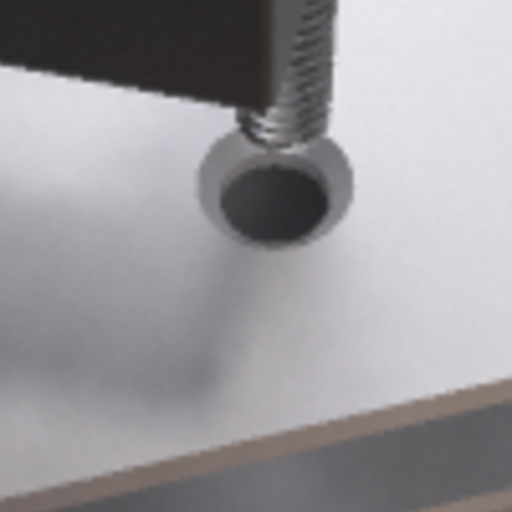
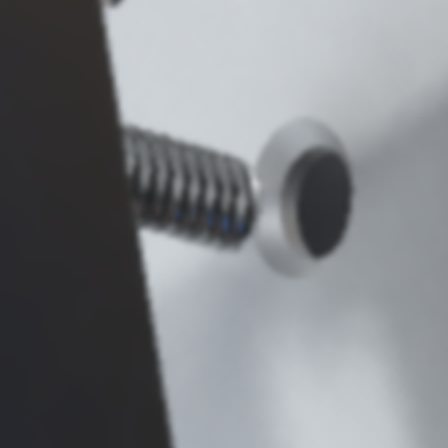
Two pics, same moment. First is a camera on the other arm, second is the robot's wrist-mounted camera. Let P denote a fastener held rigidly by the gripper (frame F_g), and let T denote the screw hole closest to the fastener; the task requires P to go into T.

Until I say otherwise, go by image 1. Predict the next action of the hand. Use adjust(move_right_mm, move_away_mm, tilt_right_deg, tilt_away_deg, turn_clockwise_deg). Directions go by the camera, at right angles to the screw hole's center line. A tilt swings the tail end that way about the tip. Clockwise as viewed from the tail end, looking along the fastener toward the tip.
adjust(-0.4, -2.7, 0, -2, 0)
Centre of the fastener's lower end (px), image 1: (283, 119)
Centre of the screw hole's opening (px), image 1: (275, 184)
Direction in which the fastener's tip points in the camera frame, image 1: [0.04, 0.51, 0.86]
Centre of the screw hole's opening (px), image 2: (298, 196)
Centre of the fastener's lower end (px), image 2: (235, 205)
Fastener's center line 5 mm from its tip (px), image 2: (171, 187)
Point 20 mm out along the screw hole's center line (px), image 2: (42, 113)
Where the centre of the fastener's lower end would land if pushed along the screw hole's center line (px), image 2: (272, 217)
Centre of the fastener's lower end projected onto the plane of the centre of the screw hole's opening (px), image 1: (282, 149)

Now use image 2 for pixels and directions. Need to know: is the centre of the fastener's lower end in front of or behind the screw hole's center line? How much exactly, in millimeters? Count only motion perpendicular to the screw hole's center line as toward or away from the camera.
Behind, 2.1 mm

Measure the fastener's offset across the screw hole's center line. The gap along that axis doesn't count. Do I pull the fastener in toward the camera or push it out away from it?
Pull it in toward the camera, 2.1 mm.

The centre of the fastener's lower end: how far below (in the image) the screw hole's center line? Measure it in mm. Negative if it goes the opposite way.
1.7

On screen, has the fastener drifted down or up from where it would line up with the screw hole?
Down

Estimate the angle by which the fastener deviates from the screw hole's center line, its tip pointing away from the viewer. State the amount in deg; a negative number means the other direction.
-1

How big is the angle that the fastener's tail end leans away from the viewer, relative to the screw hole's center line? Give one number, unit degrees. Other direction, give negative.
1
